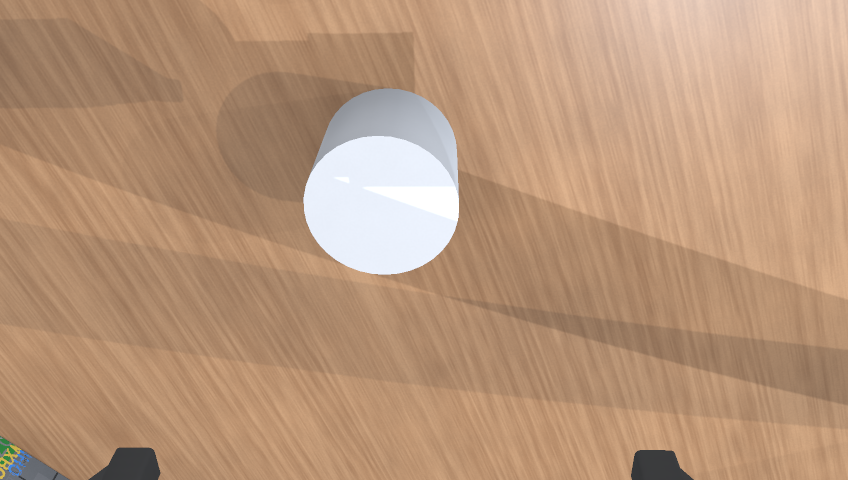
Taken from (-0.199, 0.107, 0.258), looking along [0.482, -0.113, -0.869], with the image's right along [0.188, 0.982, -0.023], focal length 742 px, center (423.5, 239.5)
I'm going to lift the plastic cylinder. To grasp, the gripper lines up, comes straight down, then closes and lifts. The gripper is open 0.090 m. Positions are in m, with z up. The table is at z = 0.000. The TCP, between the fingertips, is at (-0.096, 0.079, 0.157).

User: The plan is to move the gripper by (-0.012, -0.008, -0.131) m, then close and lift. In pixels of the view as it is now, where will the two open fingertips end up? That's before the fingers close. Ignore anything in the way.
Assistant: (253, 146) and (520, 145)

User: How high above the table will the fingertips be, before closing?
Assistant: 0.025 m

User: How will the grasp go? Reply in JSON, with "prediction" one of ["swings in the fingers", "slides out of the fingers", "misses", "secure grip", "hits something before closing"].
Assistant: {"prediction": "secure grip"}

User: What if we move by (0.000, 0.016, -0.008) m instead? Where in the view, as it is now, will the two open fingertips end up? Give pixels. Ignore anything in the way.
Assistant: (248, 419) and (706, 421)

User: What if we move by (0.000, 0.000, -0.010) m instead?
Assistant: (174, 424) and (621, 426)

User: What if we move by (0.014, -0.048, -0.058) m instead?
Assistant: (83, 359) and (409, 359)
